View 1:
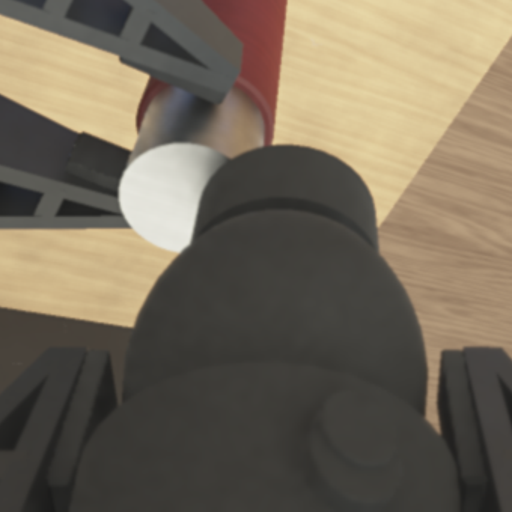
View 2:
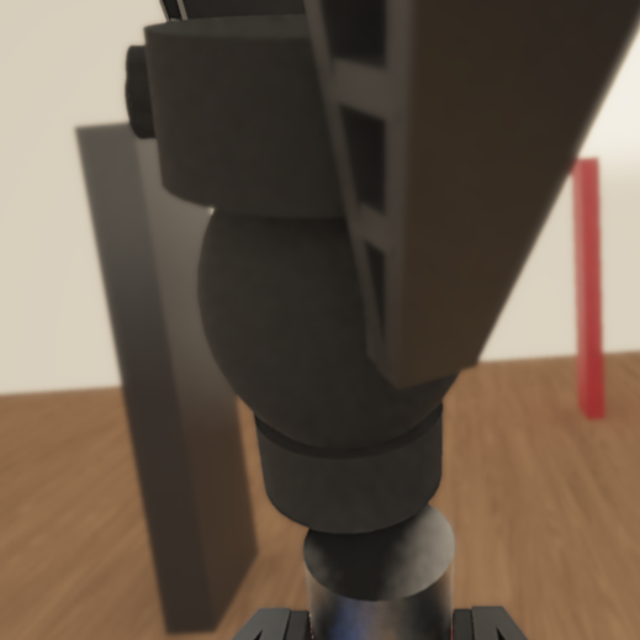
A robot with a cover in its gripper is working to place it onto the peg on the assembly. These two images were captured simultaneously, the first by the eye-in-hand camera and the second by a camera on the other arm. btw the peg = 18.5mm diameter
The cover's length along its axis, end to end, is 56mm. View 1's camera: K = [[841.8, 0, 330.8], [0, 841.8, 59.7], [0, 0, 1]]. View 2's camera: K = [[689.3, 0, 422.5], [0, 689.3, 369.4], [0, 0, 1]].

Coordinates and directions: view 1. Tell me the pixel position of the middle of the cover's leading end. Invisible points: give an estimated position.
(287, 217)
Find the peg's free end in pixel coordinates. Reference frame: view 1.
(187, 200)
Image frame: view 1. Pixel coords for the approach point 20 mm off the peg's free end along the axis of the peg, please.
(162, 307)
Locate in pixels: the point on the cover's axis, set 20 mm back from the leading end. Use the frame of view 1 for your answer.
(280, 325)
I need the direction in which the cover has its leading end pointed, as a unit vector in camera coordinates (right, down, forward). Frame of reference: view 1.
[-0.01, -0.46, 0.89]
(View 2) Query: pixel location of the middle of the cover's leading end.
(354, 472)
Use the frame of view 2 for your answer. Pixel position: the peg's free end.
(379, 541)
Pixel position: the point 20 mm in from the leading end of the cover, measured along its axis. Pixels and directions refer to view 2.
(345, 344)
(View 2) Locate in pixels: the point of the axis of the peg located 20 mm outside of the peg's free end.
(373, 403)
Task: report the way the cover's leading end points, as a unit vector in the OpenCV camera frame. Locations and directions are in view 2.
[0.00, 0.86, 0.50]
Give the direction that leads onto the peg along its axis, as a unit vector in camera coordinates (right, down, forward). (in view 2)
[0.00, 0.87, 0.50]
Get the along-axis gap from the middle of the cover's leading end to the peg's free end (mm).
0.2 mm
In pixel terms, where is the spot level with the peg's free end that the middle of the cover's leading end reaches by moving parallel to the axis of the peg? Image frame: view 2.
(354, 473)
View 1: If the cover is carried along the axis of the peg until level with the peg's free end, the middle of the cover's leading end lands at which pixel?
(287, 216)
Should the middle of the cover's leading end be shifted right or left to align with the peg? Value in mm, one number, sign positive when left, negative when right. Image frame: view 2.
-2.7
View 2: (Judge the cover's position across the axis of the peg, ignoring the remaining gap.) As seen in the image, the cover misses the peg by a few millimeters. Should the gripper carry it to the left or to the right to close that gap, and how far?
To the right, 2.7 mm
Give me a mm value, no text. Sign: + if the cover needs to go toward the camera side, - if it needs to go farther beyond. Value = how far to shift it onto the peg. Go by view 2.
13.4
